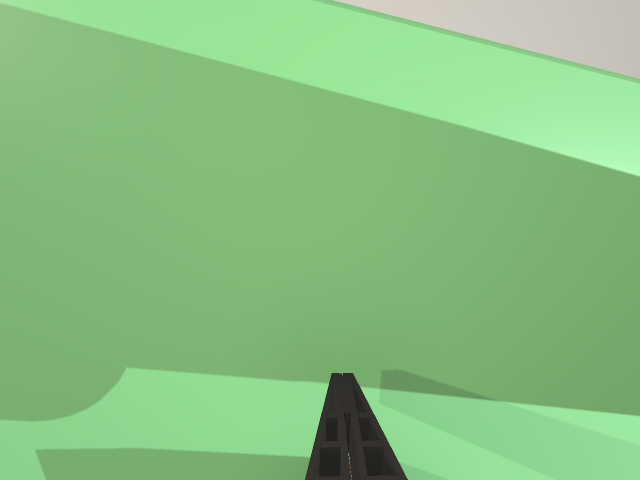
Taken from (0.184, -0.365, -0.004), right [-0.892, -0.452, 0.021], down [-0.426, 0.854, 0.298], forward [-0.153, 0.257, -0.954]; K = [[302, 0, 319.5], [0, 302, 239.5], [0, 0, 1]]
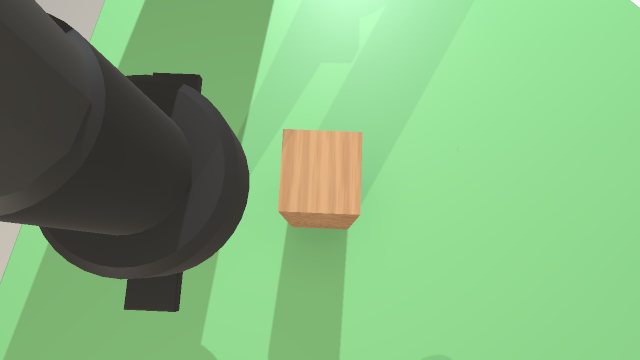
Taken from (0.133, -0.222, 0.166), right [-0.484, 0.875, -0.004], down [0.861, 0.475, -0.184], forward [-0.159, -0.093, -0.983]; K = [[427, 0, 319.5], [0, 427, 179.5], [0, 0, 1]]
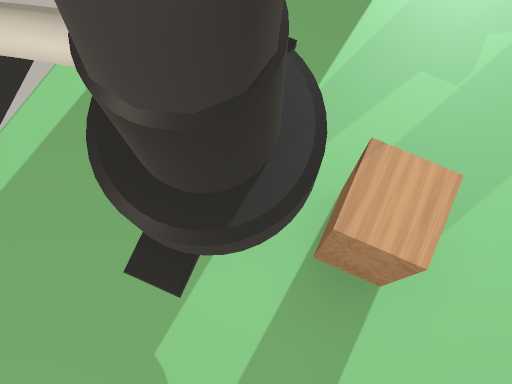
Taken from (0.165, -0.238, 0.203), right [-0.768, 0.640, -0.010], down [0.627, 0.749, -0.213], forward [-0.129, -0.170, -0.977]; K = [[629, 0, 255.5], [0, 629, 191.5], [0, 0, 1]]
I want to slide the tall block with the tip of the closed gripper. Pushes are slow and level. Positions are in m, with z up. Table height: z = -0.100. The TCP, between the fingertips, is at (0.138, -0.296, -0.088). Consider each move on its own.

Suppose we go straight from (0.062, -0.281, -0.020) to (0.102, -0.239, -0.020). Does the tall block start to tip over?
Yes.

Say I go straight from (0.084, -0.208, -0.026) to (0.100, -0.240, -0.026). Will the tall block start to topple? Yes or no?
Yes
